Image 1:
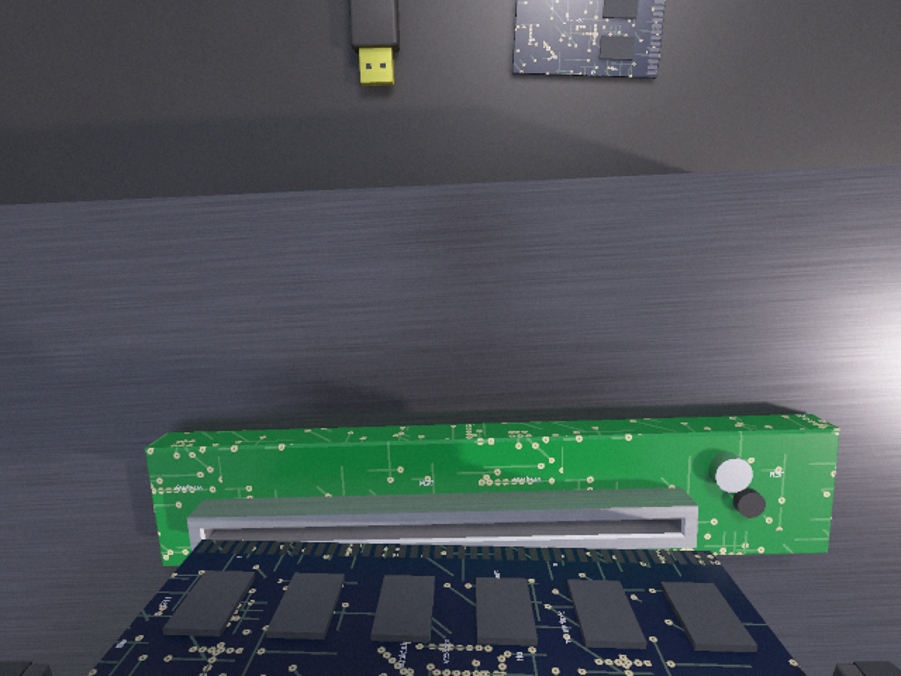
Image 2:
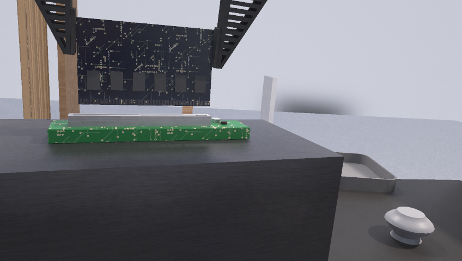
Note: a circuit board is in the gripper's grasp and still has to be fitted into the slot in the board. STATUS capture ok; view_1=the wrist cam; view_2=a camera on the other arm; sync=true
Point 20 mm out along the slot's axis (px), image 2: (144, 85)
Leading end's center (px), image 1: (451, 548)
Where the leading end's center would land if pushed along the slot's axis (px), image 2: (147, 114)
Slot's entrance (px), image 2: (144, 114)
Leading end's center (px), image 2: (148, 105)
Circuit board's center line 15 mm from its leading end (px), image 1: (449, 609)
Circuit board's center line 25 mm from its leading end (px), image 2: (148, 68)
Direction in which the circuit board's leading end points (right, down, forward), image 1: [0.04, -0.19, 0.98]
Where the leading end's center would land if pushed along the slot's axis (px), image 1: (452, 527)
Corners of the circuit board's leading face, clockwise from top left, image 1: (214, 539), (697, 550), (696, 558), (215, 547)
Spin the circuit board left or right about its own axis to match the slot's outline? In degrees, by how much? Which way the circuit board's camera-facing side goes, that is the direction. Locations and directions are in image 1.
2 degrees left
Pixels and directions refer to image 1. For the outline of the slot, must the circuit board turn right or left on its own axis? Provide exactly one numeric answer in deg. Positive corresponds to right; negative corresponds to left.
-2
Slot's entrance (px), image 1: (438, 532)
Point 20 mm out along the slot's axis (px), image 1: (433, 607)
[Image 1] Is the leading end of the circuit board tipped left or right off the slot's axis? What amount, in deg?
0 degrees
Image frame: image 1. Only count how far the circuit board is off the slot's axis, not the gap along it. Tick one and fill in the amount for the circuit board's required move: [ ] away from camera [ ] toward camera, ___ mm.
Away from camera, 1.1 mm
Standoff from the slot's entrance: 6.5 mm
